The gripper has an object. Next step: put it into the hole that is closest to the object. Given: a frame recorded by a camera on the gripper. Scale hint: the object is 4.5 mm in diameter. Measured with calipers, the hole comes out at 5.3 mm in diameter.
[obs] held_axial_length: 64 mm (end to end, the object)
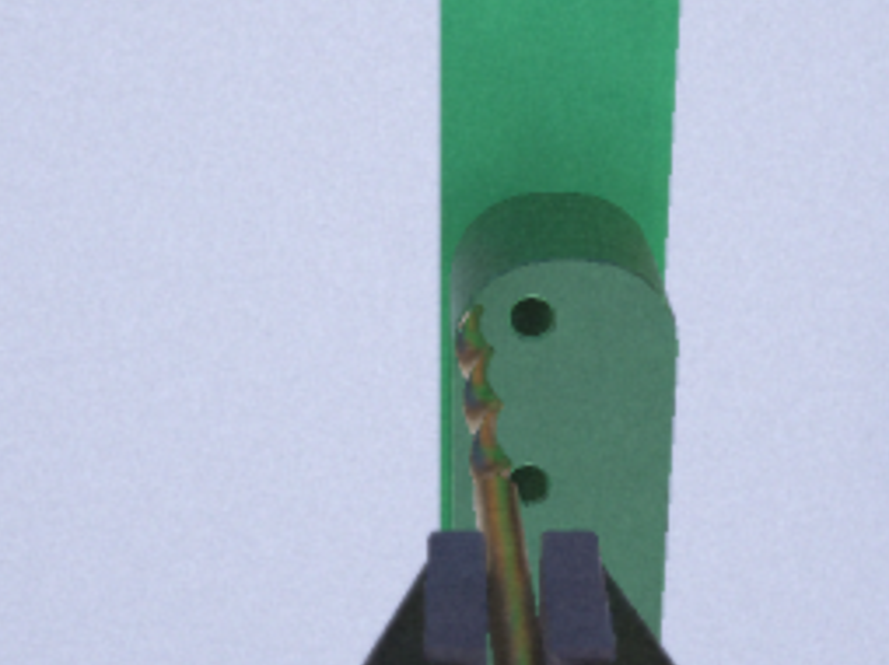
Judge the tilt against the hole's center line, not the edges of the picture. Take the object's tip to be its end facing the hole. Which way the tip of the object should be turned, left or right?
It should be turned to the right.

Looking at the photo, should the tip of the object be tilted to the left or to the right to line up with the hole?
To the right.

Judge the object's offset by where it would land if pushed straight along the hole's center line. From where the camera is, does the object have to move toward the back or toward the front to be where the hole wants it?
back

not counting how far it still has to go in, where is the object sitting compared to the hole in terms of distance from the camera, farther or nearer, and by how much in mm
nearer, 1 mm

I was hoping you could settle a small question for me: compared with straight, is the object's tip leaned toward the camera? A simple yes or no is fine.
Yes

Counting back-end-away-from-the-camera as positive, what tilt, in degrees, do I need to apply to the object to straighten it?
-4 degrees

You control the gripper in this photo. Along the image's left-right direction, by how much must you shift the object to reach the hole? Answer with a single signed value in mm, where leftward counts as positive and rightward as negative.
-7 mm

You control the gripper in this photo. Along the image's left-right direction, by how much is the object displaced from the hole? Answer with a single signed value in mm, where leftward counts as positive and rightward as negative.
+7 mm
